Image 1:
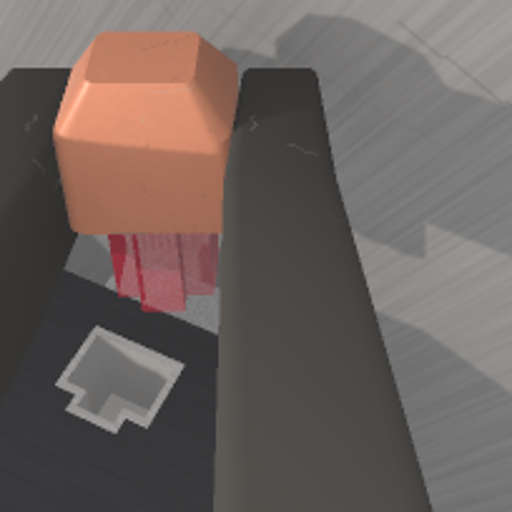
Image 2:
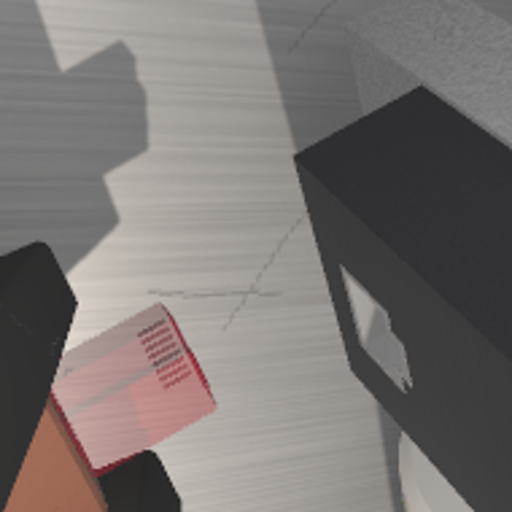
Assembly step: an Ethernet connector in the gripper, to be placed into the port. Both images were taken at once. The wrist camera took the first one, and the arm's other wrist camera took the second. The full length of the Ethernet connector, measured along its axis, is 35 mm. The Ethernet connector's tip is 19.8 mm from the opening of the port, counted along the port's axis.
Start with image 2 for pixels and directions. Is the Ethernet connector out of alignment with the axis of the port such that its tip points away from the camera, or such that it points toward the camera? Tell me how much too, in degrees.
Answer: Toward, 2 degrees
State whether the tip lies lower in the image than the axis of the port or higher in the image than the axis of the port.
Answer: Higher
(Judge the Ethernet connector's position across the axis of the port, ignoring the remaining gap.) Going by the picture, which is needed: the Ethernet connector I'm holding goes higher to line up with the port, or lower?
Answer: lower
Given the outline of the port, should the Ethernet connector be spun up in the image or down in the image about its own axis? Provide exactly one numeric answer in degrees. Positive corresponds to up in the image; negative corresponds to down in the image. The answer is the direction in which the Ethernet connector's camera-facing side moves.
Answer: -24
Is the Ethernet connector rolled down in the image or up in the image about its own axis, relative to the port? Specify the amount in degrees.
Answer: Up, 24 degrees
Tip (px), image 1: (170, 273)
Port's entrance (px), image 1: (120, 374)
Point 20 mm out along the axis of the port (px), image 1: (100, 285)
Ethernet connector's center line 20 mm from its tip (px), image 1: (156, 159)
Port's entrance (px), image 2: (373, 329)
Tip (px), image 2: (189, 353)
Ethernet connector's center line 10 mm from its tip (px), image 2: (107, 399)
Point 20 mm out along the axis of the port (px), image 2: (223, 420)
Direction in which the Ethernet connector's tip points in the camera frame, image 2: [0.87, -0.45, 0.20]
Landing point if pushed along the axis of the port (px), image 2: (340, 265)
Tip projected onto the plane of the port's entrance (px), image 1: (183, 362)
